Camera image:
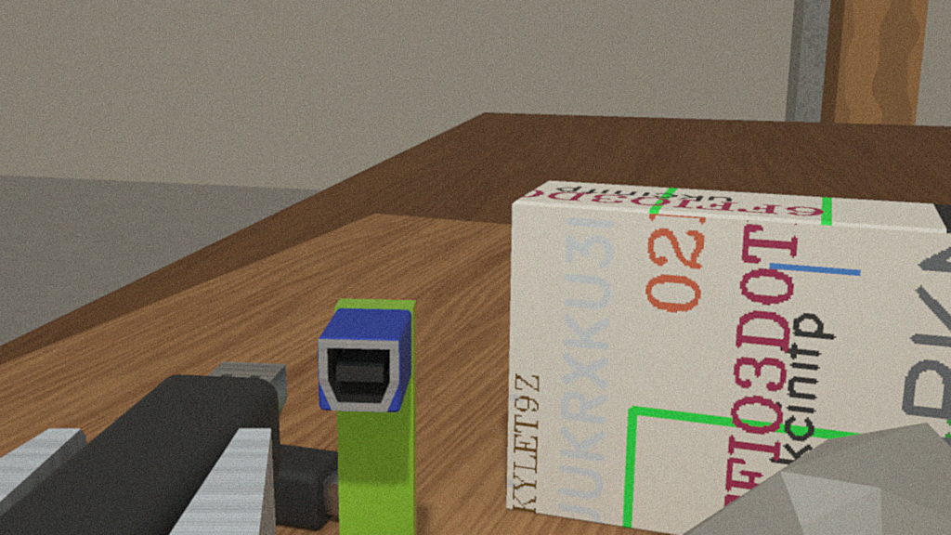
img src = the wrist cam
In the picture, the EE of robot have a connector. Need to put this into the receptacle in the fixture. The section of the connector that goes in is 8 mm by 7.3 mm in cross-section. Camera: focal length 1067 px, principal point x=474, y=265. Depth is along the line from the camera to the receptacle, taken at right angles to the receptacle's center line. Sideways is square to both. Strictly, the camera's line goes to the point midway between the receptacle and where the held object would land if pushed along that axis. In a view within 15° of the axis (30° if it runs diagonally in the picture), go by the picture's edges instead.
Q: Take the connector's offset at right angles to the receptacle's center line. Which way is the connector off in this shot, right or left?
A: It's off to the left.
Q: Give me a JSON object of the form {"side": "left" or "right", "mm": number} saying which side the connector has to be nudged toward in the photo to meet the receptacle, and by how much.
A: {"side": "right", "mm": 10}
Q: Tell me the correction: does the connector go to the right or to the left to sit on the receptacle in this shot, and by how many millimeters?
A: To the right, 10 millimeters
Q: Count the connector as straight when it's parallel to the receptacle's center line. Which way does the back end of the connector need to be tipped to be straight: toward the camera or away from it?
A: The back end needs to be tipped toward the camera.
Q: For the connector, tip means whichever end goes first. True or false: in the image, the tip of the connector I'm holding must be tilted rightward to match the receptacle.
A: False
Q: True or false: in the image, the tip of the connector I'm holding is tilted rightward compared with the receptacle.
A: True
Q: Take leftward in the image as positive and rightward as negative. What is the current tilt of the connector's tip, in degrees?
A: -4°
